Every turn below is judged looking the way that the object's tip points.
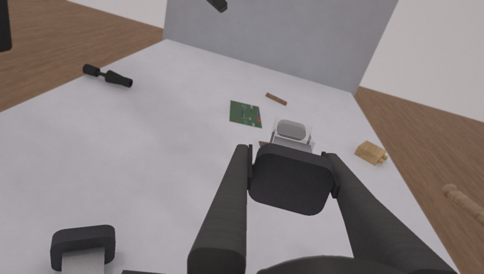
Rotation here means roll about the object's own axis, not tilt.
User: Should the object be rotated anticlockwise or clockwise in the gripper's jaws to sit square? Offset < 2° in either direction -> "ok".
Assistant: Anticlockwise
